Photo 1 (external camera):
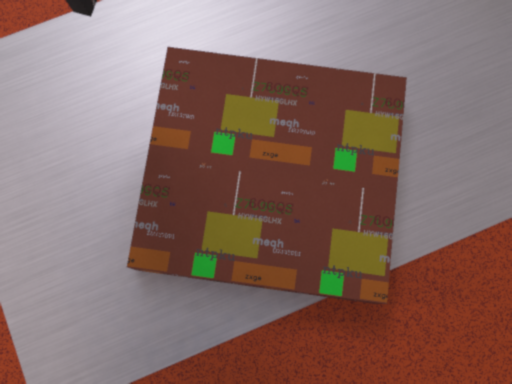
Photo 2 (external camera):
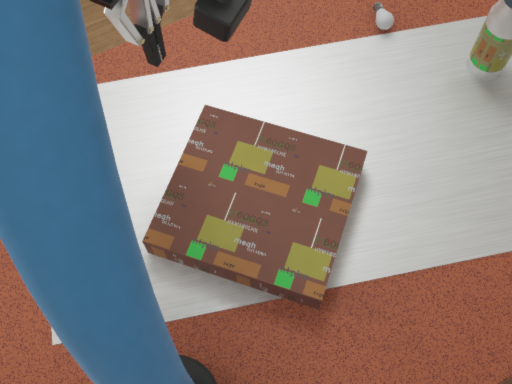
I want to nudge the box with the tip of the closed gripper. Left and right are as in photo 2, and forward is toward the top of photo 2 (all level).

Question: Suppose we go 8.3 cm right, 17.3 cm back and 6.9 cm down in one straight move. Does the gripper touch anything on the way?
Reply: No
